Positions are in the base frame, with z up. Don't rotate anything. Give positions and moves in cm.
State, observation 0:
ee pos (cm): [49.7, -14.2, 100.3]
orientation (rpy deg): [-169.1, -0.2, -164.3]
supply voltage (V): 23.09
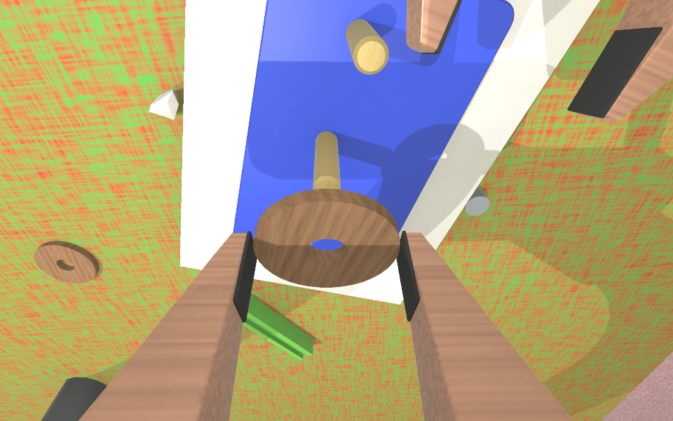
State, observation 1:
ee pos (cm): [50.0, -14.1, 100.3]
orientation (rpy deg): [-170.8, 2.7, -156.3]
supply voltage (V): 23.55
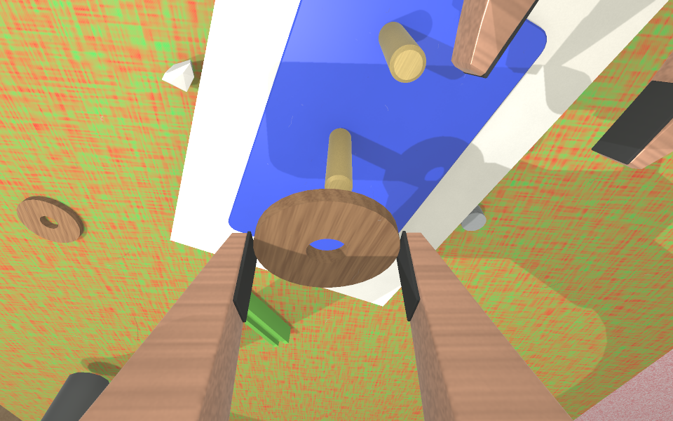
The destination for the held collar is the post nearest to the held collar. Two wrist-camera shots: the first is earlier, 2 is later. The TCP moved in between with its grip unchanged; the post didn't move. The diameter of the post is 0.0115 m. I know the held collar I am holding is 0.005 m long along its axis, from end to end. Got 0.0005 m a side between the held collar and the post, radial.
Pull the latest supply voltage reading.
23.55 V
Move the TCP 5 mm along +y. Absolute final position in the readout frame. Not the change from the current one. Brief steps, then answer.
Now at [50.0, -14.1, 100.3]
Move by [0.0, 0.5, 0.0]
x: 50.0 + 0.0 = 50.0
y: -14.1 + 0.5 = -13.6
z: 100.3 + 0.0 = 100.3
So: [50.0, -13.6, 100.3]
